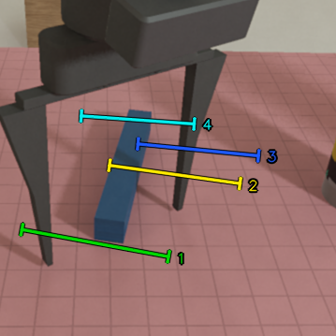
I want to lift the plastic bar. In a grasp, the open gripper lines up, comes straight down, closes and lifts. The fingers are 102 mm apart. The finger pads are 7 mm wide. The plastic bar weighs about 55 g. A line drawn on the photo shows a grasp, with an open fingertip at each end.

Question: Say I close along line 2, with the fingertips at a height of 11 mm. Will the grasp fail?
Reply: No
